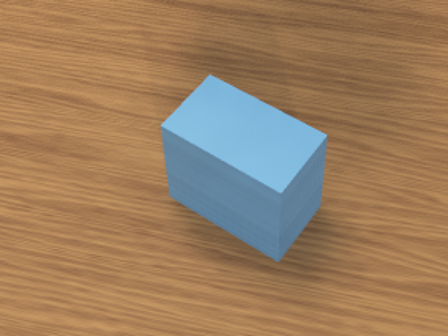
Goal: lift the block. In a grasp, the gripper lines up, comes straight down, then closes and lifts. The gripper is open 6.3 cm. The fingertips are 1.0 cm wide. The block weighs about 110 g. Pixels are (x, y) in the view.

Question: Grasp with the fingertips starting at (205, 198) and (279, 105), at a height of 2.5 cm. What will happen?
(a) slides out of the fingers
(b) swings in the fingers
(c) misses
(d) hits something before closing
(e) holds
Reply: e
